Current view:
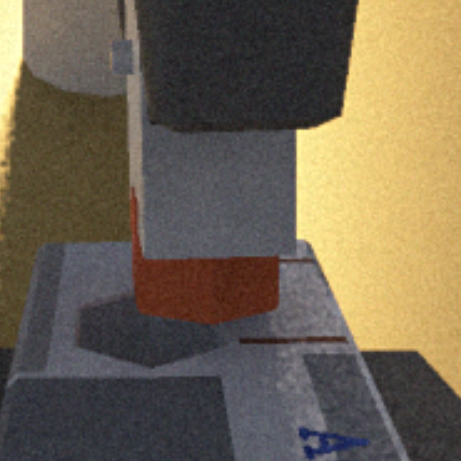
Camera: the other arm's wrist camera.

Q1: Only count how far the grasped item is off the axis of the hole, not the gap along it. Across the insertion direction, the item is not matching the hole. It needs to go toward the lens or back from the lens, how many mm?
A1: Toward the lens, 1 mm.
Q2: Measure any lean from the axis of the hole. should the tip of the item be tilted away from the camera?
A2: yes
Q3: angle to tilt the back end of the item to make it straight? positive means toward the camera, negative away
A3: +9°
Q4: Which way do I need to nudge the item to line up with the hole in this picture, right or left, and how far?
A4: Left, 5 mm
